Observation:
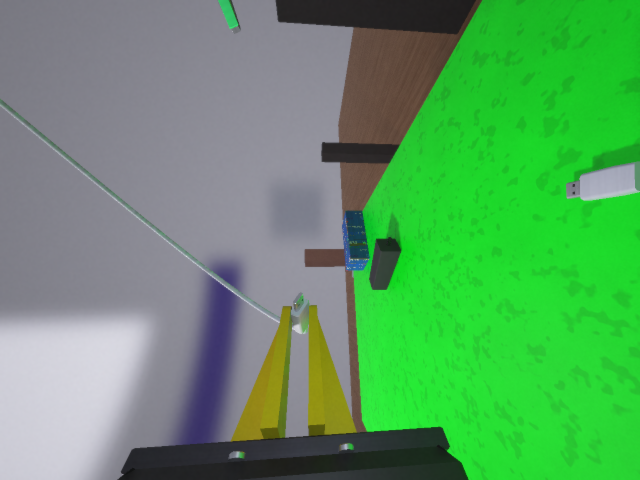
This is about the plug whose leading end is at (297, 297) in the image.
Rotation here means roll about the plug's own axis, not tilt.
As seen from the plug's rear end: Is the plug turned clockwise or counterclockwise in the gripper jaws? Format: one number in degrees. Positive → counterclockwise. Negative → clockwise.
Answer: 29
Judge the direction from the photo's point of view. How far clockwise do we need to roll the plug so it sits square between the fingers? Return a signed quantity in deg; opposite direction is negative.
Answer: -29
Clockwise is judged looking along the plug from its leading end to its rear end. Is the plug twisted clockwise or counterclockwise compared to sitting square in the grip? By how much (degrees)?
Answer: Clockwise, 29°
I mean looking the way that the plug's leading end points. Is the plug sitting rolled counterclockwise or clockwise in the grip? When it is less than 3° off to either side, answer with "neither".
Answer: Counterclockwise
